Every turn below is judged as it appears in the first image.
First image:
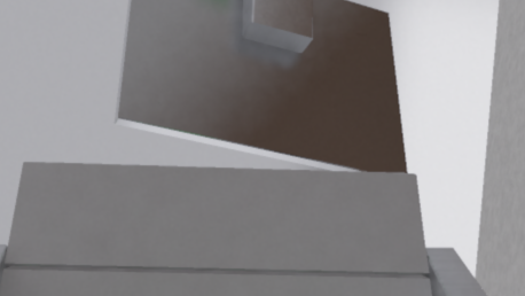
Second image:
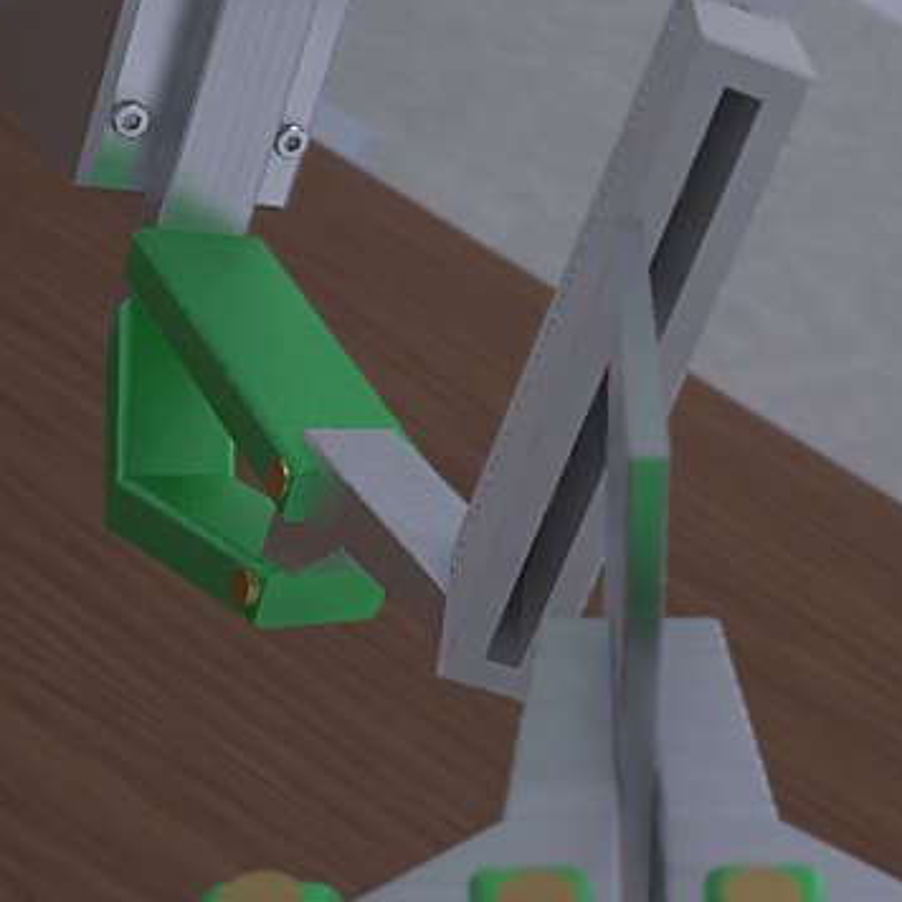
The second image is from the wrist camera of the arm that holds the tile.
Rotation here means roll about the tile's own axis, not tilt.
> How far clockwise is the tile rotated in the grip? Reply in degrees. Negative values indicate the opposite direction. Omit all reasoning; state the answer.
0
